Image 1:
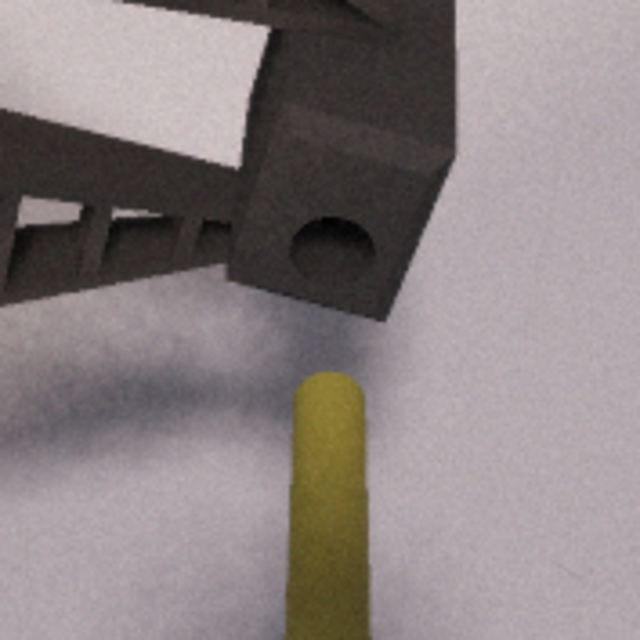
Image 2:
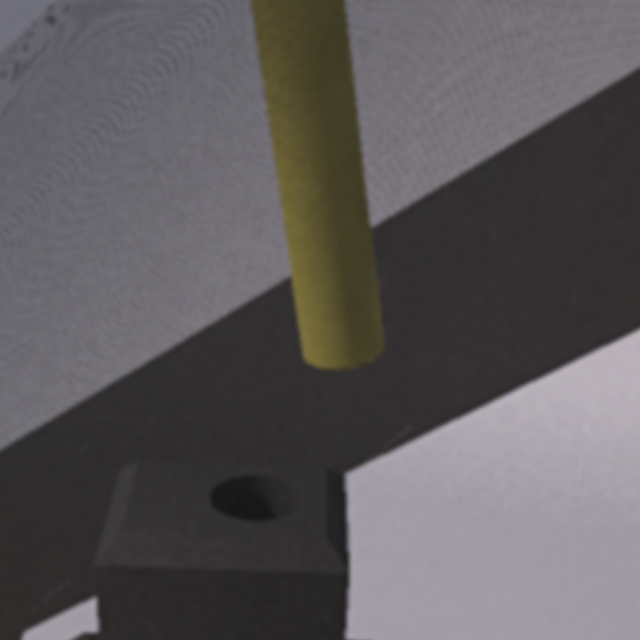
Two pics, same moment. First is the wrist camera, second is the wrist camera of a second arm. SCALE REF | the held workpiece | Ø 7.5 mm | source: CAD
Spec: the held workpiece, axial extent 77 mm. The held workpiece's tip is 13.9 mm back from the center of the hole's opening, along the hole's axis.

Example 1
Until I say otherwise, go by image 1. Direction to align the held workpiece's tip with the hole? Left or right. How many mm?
left, 0.6 mm
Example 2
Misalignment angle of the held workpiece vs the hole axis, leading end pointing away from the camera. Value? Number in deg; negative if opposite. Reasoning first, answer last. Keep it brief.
If it were straight, the held workpiece would be seen about 42° from end-on
It's seen about 32° from end-on
Its back end leans 42 - 32 = 10° closer to the camera, so its leading end points farther from the camera
=> 10
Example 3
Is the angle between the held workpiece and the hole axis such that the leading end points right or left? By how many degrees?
left, 2°
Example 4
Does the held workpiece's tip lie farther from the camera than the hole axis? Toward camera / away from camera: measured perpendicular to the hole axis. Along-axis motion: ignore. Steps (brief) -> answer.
Image 1: leading end at x=329, y=399, hole at x=332, y=252
Image 2: leading end at x=344, y=356, hole at x=256, y=497
Let g be the gap along the axis, d the offset away from image 1's camera, and s the offset to the right in image 1
s ≈ 0.6 mm
In image 1 it looks 15.1 mm out along the axis: 0.6 g + 0.8 d = 15.1
In image 2 it looks 13.3 mm out along the axis: 0.87 g + 0.11 d + 0.49 s = 13.3
Solving: g = 13.9 mm, d = 8.5 mm
=> yes
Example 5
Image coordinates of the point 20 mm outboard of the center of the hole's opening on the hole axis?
x=324, y=376
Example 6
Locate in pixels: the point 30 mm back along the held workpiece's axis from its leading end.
x=328, y=576
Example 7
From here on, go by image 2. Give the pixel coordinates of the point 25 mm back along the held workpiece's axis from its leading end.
x=308, y=81
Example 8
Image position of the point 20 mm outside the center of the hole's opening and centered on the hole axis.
x=259, y=302
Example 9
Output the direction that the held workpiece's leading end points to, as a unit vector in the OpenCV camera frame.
[0.16, 0.84, 0.52]
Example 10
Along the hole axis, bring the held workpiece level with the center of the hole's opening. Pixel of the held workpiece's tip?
x=337, y=486
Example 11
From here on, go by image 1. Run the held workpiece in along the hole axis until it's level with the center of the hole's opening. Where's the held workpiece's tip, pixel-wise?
x=334, y=314
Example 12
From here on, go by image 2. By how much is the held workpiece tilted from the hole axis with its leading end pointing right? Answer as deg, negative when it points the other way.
10
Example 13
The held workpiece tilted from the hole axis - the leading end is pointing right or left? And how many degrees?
right, 10°
